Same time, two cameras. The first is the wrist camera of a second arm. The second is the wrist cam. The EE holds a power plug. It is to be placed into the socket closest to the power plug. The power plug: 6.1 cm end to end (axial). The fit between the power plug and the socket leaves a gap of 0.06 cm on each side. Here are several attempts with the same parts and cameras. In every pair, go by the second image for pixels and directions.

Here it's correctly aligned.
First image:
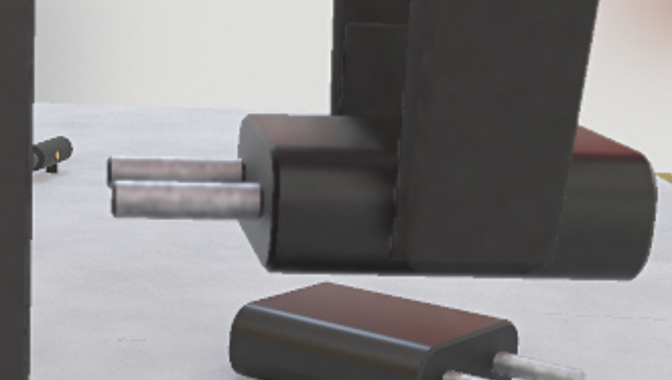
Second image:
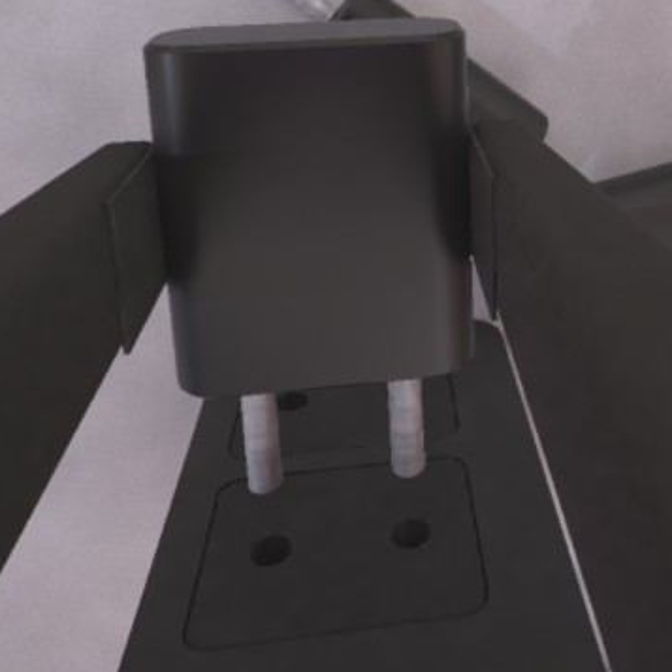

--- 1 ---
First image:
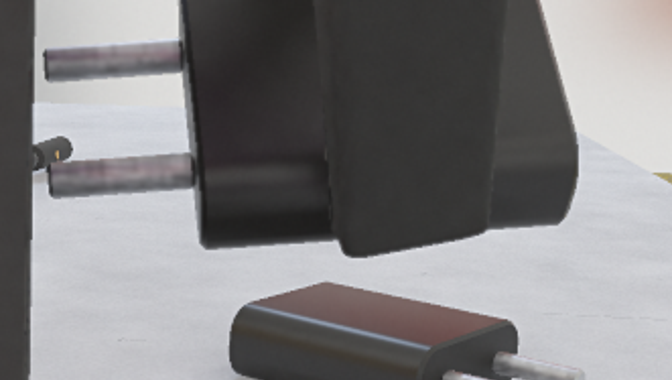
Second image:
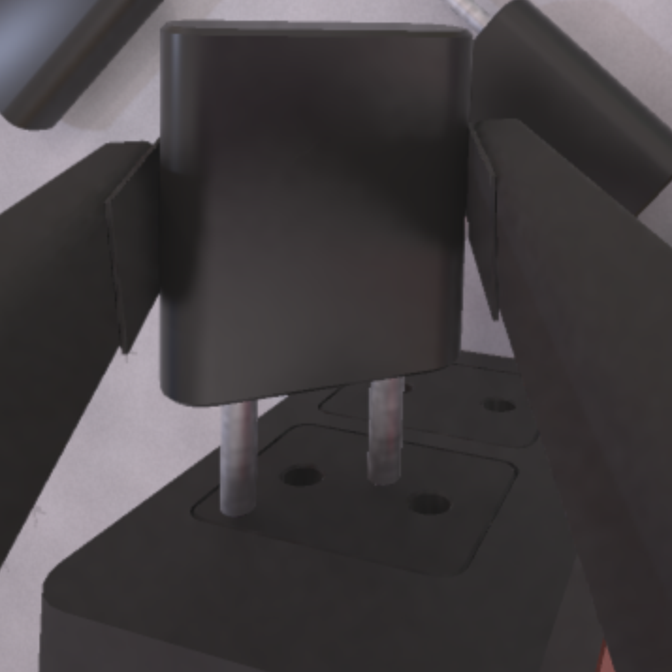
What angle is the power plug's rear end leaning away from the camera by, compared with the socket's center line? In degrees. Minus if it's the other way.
-6
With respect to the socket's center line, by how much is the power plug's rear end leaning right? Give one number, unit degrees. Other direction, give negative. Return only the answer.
-1
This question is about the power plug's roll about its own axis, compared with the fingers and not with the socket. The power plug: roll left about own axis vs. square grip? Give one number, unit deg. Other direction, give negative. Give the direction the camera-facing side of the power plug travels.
-15
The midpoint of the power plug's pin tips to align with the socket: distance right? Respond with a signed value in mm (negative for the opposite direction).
+6.7

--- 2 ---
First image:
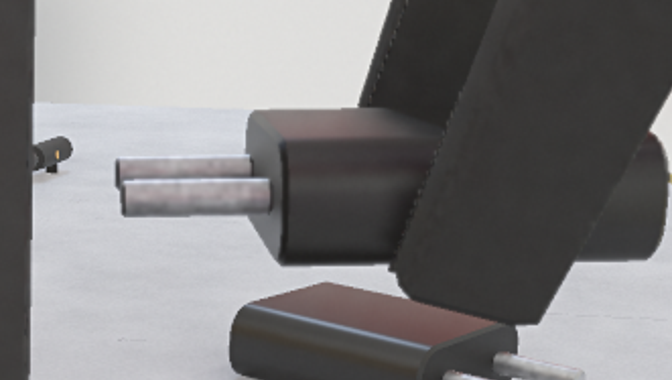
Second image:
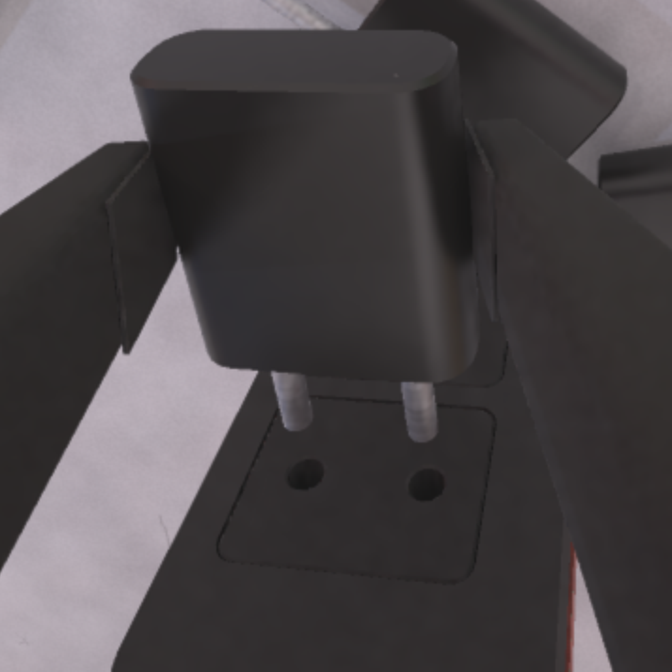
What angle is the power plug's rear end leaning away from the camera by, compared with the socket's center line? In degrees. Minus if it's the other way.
-2
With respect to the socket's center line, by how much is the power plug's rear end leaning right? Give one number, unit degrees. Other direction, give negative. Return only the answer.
-1
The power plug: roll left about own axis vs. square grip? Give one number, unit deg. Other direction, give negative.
+16
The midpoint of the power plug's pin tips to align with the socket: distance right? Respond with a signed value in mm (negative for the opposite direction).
-0.4

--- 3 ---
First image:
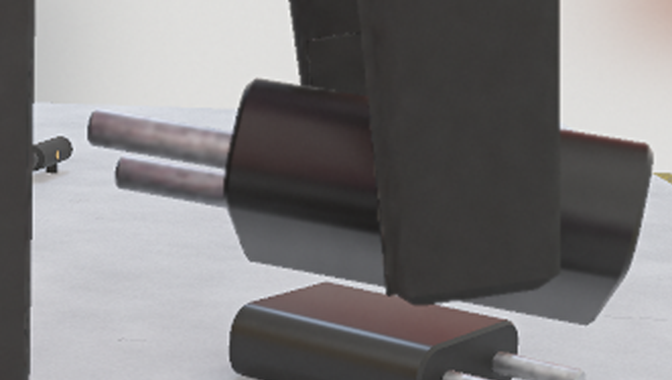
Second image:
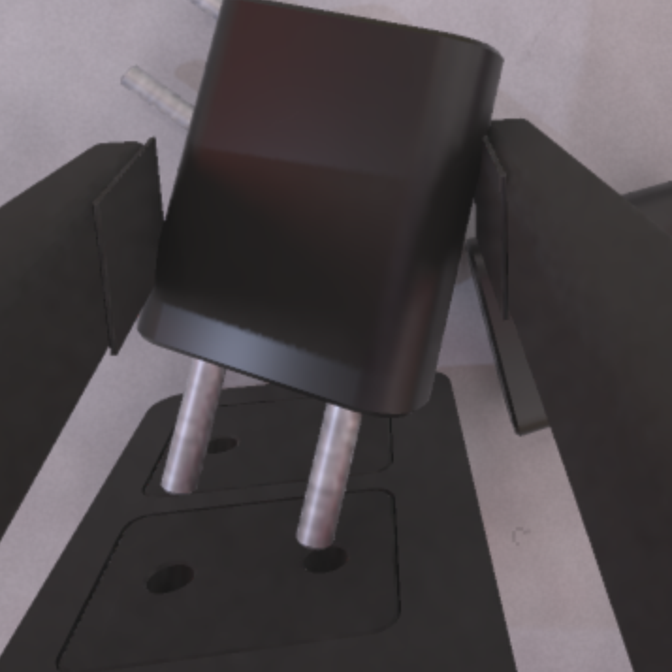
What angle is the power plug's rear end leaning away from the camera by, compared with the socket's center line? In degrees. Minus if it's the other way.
+3
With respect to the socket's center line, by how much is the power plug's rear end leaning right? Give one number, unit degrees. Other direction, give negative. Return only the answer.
+17
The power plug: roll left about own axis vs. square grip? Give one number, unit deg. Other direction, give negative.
+23
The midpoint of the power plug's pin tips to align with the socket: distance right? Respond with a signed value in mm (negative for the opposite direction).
+0.2
